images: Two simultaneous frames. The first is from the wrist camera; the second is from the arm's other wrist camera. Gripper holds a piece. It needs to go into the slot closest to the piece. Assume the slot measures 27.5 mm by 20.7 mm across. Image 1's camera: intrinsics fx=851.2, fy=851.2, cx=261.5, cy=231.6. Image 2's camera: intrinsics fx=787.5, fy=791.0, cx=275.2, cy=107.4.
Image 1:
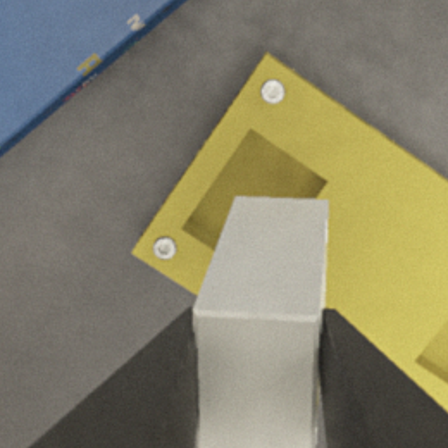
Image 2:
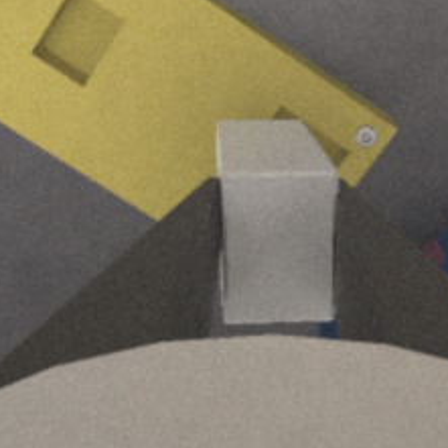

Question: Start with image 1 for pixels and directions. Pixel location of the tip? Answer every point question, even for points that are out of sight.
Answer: (281, 255)
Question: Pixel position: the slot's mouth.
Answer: (253, 205)
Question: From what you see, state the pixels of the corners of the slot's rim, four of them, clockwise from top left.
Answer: (250, 127), (328, 181), (257, 279), (180, 229)
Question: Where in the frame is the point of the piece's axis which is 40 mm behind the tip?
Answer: (261, 355)
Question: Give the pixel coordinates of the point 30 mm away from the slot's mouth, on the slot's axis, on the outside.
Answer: (251, 243)
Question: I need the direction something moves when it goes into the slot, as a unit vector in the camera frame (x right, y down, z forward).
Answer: [0.00, -0.27, 0.96]
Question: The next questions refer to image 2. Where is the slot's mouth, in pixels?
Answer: (283, 172)
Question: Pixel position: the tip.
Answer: (258, 175)
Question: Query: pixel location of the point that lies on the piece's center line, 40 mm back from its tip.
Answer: (274, 230)
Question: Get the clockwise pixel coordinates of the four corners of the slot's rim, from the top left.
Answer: (281, 105), (350, 151), (286, 237), (217, 193)
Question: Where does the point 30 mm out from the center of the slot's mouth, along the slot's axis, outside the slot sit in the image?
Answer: (284, 222)
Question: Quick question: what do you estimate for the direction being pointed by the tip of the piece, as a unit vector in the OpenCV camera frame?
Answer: [-0.09, -0.15, 0.98]
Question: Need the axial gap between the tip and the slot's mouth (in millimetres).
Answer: 18 mm
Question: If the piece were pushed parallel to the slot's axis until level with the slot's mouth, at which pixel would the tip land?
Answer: (260, 149)
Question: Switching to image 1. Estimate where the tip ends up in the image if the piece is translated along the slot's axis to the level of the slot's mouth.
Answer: (279, 231)
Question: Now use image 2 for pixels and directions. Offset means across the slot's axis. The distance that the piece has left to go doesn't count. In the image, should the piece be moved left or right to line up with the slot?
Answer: Right
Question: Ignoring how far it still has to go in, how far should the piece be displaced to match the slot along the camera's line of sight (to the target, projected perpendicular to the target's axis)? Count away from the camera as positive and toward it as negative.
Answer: +6 mm
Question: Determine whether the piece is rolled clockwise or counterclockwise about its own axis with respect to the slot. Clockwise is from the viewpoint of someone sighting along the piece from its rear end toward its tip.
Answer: Counterclockwise
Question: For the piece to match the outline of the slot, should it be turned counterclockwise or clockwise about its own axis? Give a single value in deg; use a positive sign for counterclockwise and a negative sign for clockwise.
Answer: -34.1
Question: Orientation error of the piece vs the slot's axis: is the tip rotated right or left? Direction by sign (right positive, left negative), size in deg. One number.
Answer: -5.3
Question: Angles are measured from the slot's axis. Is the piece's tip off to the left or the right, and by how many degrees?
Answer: The left, 5.3°
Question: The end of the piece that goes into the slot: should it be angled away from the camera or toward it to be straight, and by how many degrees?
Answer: Toward the camera, 6.8°
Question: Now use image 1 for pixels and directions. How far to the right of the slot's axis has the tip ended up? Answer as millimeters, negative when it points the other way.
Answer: 6
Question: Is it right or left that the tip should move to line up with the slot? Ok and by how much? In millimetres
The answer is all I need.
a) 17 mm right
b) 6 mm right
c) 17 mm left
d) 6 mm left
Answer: d
